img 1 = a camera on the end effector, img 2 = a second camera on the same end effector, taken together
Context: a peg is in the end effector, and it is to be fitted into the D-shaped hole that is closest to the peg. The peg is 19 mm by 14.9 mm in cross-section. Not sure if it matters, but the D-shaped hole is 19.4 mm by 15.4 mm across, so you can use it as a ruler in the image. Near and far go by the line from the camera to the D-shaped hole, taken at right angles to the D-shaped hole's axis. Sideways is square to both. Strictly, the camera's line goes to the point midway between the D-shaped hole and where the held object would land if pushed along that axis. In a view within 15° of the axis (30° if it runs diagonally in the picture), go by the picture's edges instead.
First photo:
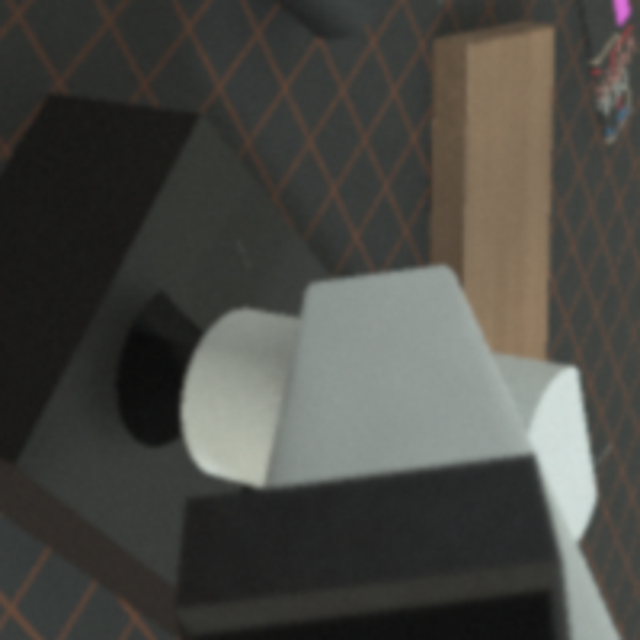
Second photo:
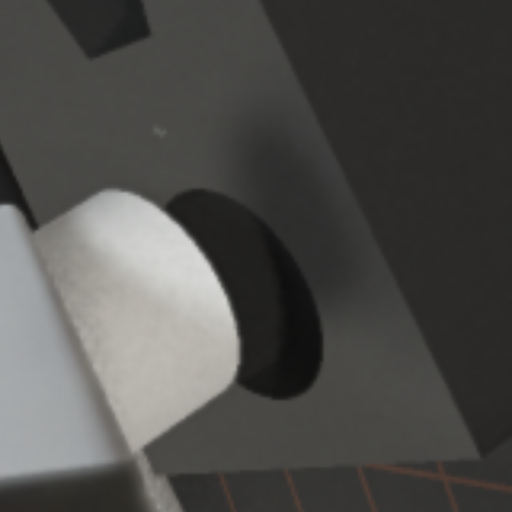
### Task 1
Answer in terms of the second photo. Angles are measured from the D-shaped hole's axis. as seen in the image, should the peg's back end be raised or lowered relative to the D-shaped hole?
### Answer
it should be raised.
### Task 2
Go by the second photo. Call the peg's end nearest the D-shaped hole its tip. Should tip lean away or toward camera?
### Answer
away
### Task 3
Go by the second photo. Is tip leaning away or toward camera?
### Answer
toward
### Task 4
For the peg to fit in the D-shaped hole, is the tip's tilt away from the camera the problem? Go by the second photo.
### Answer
No
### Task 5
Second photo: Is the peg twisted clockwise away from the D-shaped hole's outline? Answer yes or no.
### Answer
Yes
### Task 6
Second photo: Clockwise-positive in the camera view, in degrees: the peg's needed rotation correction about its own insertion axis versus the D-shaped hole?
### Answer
-30°
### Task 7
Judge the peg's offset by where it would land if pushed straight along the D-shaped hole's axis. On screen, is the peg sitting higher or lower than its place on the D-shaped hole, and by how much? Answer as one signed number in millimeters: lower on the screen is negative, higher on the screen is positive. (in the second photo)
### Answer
+3 mm
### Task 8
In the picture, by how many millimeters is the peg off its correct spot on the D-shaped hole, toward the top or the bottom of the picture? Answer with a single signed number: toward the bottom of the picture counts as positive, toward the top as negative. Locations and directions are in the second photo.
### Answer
-3 mm
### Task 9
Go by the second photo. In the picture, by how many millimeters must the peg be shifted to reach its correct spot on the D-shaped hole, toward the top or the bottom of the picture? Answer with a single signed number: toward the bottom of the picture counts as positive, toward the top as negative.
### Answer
+3 mm
